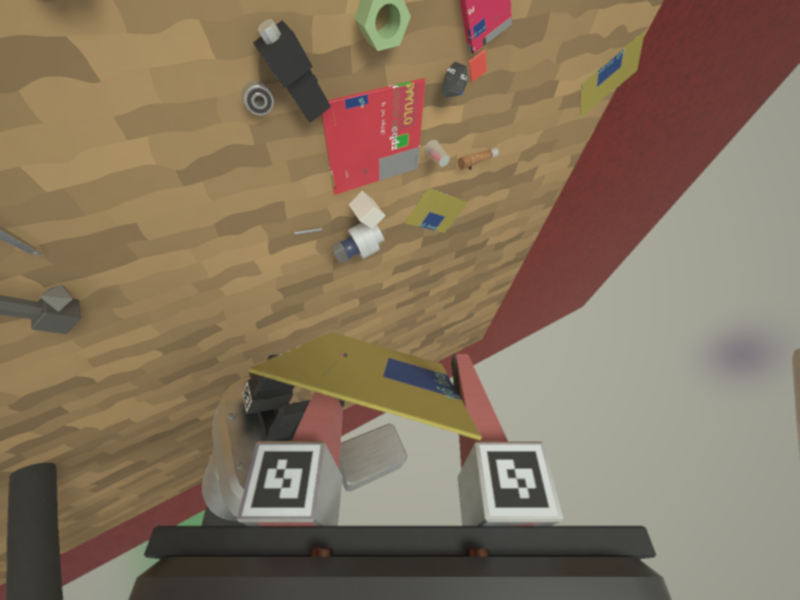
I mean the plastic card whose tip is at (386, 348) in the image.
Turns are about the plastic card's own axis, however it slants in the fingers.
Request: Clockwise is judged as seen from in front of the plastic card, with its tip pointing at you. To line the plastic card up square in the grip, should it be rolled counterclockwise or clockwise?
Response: clockwise
